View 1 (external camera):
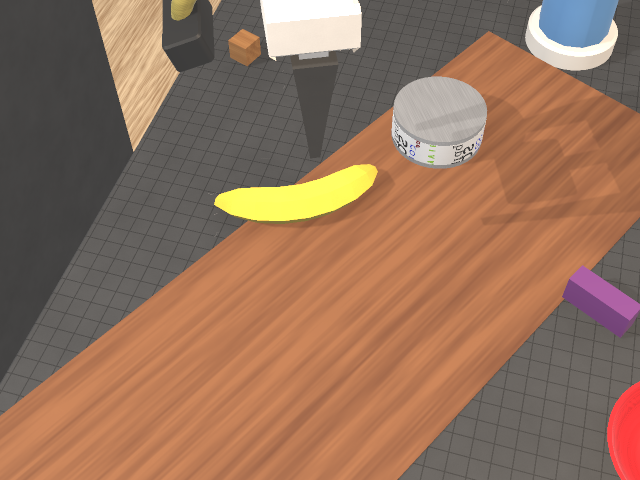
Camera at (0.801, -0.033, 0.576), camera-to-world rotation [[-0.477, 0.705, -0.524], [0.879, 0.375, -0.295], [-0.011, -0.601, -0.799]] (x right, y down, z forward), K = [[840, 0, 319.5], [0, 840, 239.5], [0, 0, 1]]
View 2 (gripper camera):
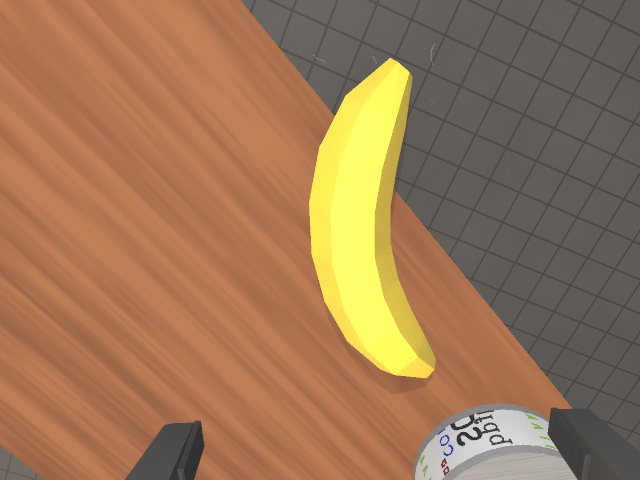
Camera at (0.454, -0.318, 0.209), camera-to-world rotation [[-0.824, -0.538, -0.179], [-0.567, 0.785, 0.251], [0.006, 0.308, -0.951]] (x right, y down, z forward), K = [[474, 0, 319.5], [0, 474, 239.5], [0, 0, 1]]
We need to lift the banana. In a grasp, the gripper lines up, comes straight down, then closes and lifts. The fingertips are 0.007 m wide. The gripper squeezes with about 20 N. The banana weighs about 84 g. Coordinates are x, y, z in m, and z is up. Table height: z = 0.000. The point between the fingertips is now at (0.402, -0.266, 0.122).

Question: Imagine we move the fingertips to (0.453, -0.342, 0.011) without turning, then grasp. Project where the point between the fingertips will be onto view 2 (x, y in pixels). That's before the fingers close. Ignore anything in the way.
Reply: (353, 33)

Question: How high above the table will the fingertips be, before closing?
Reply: 0.011 m

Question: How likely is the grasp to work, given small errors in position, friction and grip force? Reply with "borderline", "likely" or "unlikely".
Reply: unlikely

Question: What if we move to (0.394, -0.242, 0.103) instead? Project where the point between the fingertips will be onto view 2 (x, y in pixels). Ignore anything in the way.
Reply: (337, 455)

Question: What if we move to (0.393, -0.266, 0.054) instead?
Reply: (373, 310)
